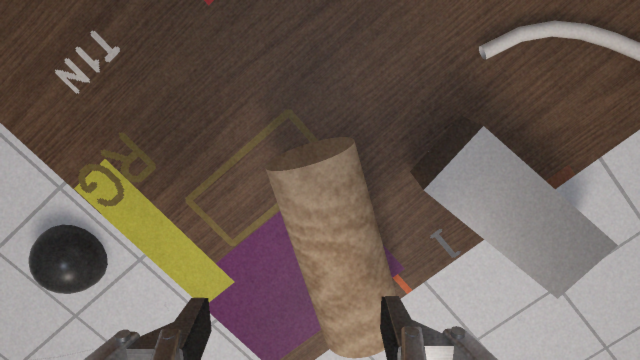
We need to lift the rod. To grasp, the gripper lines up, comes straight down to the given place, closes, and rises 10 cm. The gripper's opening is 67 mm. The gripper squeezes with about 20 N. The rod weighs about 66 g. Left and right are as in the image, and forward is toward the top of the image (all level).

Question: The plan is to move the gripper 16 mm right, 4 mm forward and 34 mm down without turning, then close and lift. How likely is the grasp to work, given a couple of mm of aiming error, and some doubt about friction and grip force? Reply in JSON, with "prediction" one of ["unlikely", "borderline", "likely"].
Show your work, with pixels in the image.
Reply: Open fingertips: (261, 263) and (404, 261)
Their height above the table: 17 mm
Way in: clear.
The fingers overlap it by 22 mm from their tips.
Width at the pads: 43 mm
Once gripped, the pads press on it about 10° from head-on.
Weight: about 66 g
Center of mass: (338, 246), 10 mm horizontally from the middle of where it's gripped
The pads can hold that.
Answer: {"prediction": "likely"}
